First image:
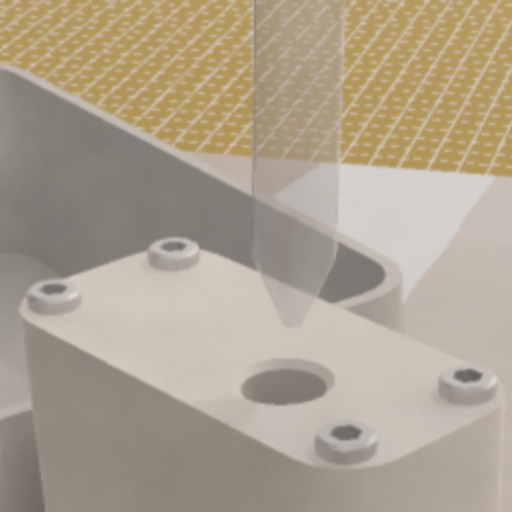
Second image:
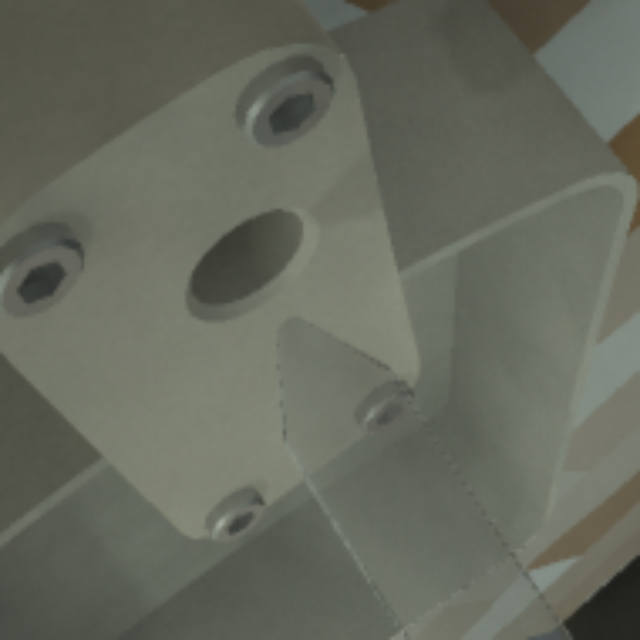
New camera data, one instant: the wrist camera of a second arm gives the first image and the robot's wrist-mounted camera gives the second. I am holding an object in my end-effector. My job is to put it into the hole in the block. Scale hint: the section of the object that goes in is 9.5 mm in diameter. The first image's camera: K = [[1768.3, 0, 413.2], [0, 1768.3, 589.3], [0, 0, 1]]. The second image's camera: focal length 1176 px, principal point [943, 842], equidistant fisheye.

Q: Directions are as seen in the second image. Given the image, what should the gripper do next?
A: Tilt the object's back end 2 degrees farther from the camera, pivoting on its tip. Shift the object 0.002 m farther from the camera. Then guide it straight in.

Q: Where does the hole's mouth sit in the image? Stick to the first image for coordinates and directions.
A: [283, 381]

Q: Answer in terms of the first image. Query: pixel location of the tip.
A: [292, 323]

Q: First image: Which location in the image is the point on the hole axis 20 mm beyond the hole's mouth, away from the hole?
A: [277, 219]

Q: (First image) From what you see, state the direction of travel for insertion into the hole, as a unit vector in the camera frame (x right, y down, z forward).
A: [0.00, 0.83, 0.55]

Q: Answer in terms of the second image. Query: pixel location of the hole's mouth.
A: [252, 266]

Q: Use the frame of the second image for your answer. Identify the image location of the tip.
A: [289, 327]

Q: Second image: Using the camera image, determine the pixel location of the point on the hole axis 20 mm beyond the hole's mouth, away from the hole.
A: [376, 448]

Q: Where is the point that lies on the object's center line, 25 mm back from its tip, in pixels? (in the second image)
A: [451, 583]

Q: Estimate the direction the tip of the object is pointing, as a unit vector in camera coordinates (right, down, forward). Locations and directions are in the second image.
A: [-0.58, -0.81, -0.11]

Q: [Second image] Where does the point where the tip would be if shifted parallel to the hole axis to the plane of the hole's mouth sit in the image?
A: [244, 259]

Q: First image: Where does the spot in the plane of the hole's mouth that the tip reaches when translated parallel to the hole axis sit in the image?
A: [294, 384]
